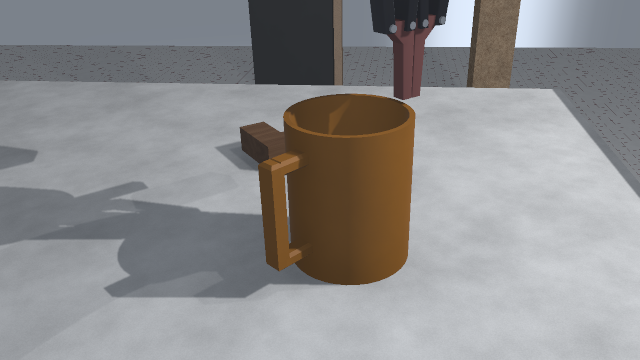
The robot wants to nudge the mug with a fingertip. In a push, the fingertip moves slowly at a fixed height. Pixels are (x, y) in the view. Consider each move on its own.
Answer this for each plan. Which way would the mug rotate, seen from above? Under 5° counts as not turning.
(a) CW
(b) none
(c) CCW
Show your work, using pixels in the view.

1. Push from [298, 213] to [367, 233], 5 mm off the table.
Center of mass: [342, 198]
Looking along the push, its line passes 24 mm left of the center of mass.
Pushing on the left turns it clockwise.
Answer: a

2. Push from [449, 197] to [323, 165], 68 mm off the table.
Center of mass: [342, 198]
Looking along the push, its line passes 8 mm left of the center of mass.
Pushing on the left turns it clockwise.
Answer: a

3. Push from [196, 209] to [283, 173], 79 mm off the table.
Center of mass: [342, 198]
Looking along the push, its line passes 1 mm right of the center of mass.
That leaves almost no lever to turn it.
Answer: b

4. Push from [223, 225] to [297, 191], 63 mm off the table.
Center of mass: [342, 198]
Looking along the push, its line passes 1 mm left of the center of mass.
That leaves almost no lever to turn it.
Answer: b
